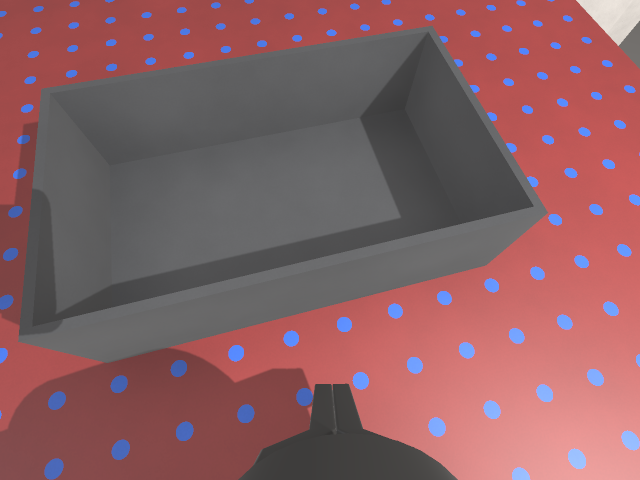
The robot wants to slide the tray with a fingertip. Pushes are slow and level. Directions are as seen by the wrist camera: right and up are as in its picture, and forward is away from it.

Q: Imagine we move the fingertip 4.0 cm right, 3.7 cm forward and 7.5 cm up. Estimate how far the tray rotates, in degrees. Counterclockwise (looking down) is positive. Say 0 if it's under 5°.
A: 18

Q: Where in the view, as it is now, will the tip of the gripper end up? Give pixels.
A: [408, 218]

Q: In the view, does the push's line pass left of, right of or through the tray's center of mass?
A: Right of it
